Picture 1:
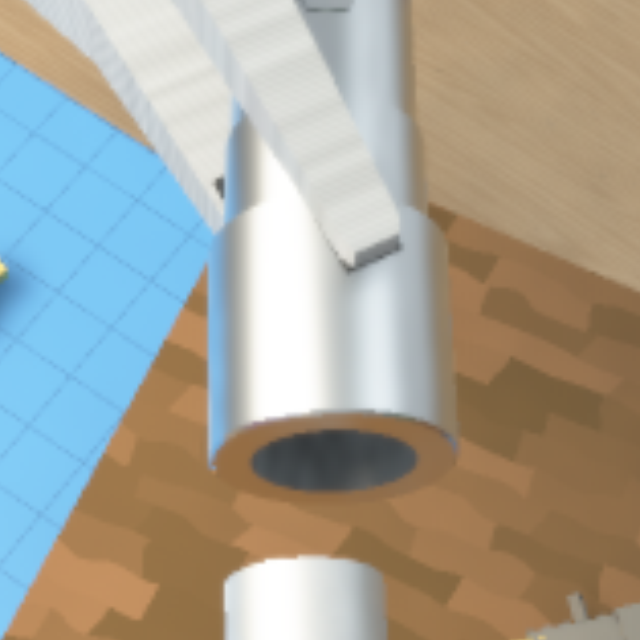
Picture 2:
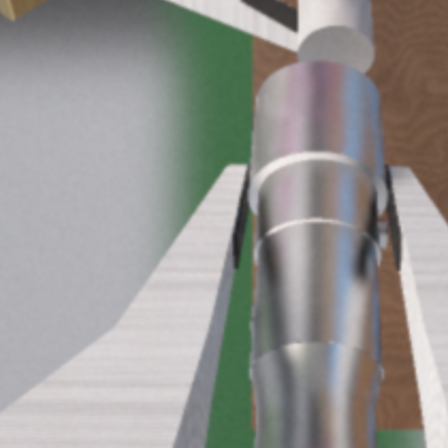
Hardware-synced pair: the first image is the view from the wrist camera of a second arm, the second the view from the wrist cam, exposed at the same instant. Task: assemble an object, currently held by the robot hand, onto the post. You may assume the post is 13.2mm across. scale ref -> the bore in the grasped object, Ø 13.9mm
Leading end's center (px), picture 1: (334, 462)
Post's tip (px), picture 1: (304, 583)
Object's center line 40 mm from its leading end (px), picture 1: (321, 56)
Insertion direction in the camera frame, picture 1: [0.04, 0.95, -0.32]
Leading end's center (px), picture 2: (318, 105)
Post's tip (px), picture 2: (335, 55)
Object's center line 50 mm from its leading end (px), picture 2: (316, 395)
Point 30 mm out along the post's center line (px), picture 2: (338, 190)
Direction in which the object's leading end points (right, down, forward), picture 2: [0.01, -0.70, 0.72]
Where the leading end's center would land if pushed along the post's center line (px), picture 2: (318, 66)
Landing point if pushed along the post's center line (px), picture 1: (339, 571)

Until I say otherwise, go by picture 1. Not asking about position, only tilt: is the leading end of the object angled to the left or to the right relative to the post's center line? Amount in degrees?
Left, 1°

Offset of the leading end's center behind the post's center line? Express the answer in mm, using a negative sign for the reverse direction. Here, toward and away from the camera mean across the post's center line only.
-2.8

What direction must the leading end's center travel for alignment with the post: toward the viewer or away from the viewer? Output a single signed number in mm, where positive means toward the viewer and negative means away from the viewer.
-2.8

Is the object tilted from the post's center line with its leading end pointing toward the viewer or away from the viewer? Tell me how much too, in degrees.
0°
